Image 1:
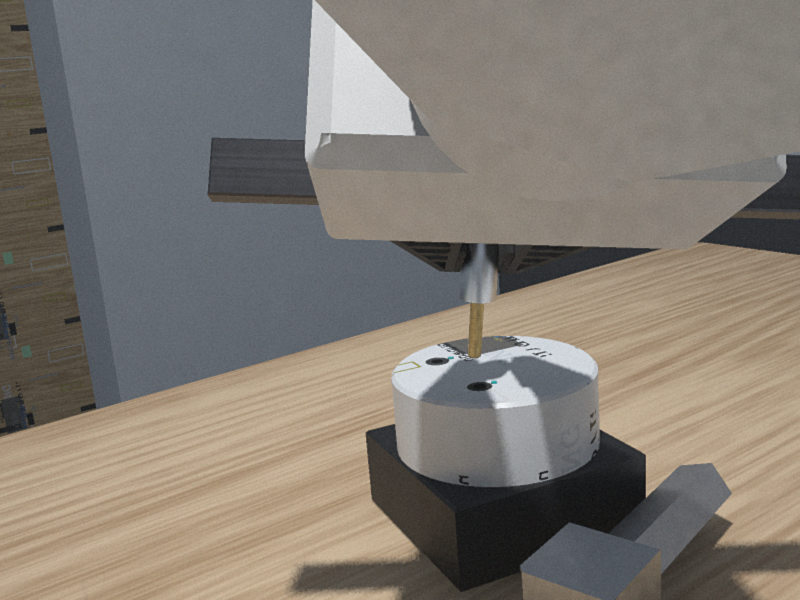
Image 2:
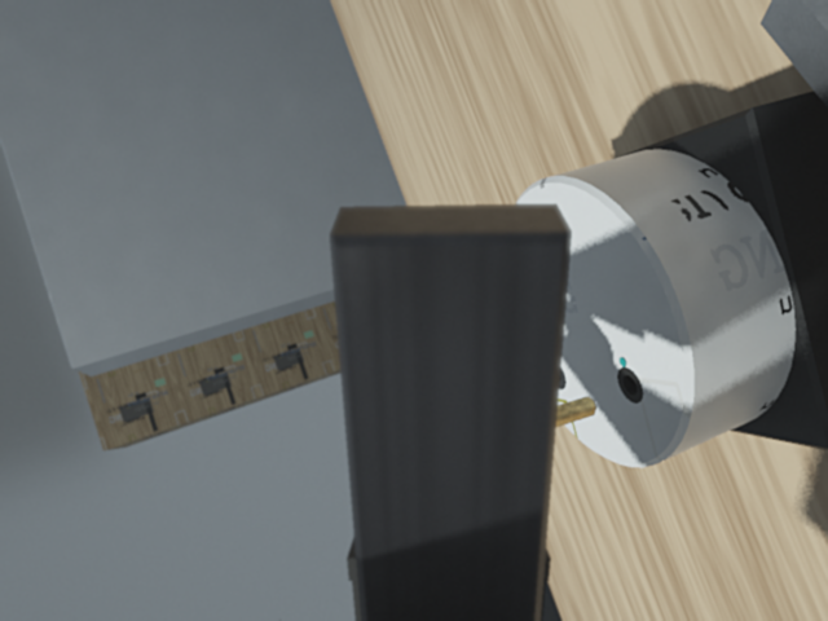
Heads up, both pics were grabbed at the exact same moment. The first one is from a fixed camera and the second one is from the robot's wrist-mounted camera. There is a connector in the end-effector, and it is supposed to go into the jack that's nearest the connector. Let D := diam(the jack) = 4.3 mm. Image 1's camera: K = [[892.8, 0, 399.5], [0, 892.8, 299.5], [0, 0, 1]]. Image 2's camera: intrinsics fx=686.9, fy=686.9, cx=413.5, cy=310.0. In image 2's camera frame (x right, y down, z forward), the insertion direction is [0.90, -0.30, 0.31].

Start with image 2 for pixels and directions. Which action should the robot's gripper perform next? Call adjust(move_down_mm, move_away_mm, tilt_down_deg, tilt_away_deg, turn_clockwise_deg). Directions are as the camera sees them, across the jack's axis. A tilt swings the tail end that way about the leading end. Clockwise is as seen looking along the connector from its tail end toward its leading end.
adjust(-0.8, -0.7, 4, 4, 0)
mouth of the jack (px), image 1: (479, 386)
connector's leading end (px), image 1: (474, 357)
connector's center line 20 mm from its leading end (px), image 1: (477, 291)
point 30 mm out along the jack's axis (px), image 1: (473, 289)
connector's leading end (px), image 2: (591, 405)
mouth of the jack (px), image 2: (630, 385)
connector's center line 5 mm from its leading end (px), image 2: (570, 411)
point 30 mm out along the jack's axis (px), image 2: (500, 438)
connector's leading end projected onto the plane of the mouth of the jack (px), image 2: (630, 389)
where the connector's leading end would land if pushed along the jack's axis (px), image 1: (476, 386)

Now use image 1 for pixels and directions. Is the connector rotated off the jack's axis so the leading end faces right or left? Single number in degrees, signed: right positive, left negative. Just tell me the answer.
-6

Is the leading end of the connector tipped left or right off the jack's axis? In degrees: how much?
left, 6 degrees
